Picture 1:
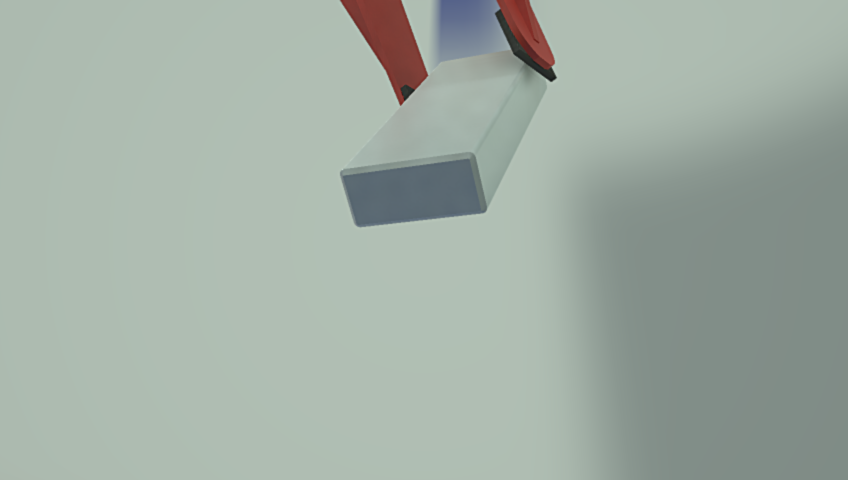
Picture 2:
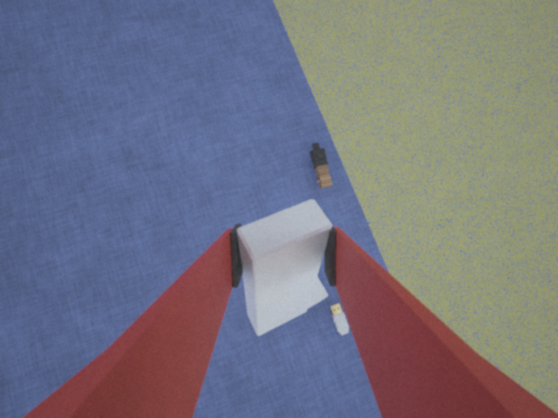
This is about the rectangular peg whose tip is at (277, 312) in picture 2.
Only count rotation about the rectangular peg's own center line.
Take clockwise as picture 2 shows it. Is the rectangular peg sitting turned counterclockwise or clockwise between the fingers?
counterclockwise
